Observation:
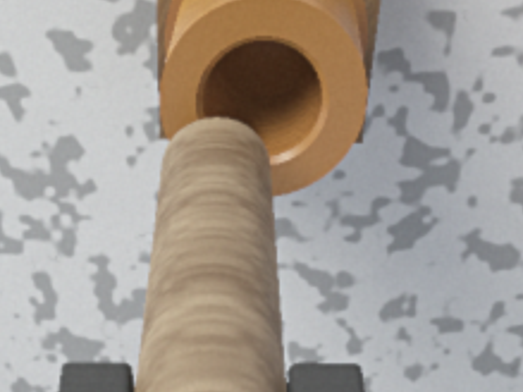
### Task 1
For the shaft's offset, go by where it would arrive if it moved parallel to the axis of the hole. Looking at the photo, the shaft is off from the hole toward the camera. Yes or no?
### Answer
No
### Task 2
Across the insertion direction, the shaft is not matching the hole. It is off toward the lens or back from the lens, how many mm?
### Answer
Back from the lens, 8.9 mm.
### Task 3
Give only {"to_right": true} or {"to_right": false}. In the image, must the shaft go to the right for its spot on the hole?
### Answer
{"to_right": true}
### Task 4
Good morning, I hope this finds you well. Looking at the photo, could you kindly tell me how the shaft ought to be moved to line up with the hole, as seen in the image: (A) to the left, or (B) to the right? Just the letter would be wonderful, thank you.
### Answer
B
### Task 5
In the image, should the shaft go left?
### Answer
No
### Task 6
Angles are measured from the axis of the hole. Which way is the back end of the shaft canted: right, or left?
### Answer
It's canted right.
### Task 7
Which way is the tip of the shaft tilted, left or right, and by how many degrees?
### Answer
Left, 3 degrees
